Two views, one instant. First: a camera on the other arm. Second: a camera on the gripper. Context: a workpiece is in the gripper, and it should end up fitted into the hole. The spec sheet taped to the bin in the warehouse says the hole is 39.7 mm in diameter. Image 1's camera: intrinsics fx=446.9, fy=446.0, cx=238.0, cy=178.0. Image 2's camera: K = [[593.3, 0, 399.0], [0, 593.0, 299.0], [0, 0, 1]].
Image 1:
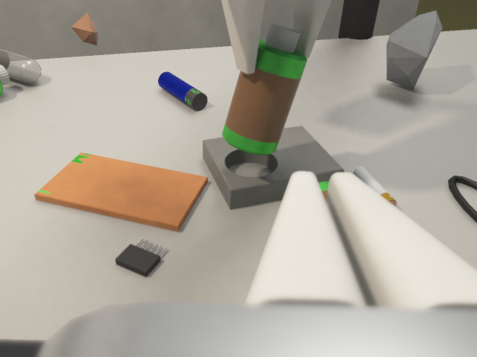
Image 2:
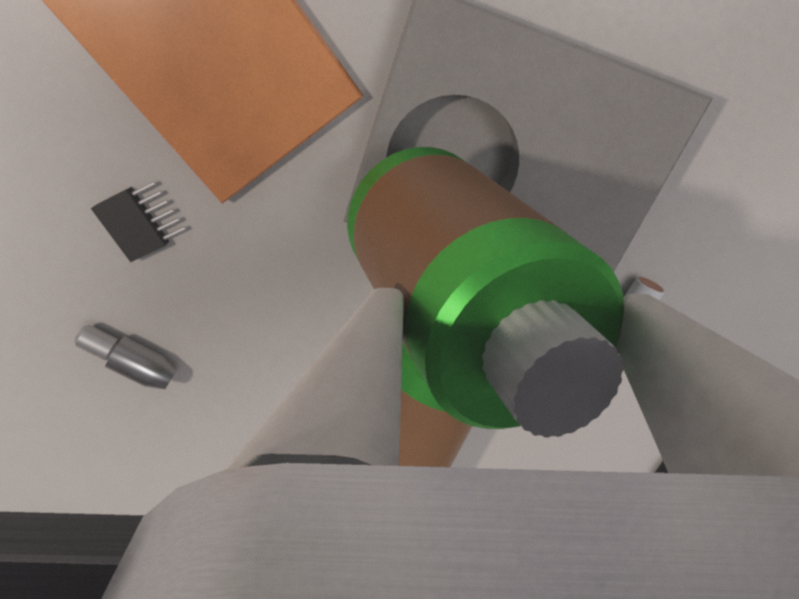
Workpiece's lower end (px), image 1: [248, 143]
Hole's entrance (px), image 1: [251, 161]
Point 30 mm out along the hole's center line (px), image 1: [253, 126]
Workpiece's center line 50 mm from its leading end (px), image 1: [270, 73]
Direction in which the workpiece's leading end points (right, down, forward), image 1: [-0.28, 0.87, 0.40]
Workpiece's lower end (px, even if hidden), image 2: [415, 216]
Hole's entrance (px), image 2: [452, 164]
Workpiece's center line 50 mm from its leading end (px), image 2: [492, 303]
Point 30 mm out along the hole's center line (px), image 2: [459, 195]
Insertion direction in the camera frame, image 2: [0.02, -0.47, 0.88]
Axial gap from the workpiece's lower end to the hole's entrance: 23.2 mm
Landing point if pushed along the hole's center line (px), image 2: [415, 190]
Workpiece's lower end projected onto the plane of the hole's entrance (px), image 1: [246, 171]
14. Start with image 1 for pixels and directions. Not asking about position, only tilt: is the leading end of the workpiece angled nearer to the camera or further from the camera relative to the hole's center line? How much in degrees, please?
Nearer, 11 deg
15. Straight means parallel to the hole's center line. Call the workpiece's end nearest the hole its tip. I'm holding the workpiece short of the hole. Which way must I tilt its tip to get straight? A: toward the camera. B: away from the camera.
B
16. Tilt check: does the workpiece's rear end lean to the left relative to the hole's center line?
No
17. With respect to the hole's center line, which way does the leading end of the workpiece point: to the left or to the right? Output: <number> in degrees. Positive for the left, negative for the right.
14
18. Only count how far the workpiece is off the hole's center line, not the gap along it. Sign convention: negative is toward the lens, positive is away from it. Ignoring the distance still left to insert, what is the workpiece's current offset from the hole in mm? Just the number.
-13.3
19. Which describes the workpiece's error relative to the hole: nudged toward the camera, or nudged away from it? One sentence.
It's nudged toward the camera.
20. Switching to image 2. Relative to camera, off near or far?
Far
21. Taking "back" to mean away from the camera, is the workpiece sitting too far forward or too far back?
too far back
